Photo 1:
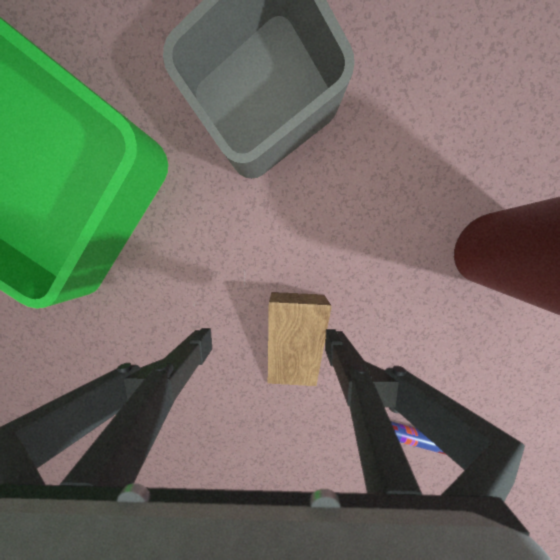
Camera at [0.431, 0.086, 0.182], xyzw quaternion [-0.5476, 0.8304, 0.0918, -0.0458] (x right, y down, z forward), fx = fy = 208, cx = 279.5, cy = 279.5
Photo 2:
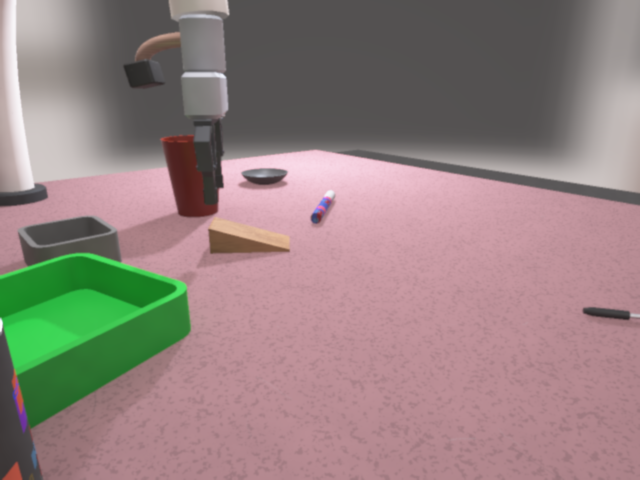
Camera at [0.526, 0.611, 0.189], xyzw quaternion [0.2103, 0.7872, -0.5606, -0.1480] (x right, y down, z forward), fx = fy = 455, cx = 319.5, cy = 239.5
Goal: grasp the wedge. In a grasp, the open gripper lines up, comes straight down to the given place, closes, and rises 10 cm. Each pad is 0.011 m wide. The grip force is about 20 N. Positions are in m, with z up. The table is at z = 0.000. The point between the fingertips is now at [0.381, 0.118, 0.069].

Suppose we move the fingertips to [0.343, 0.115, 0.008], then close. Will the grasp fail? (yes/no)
no
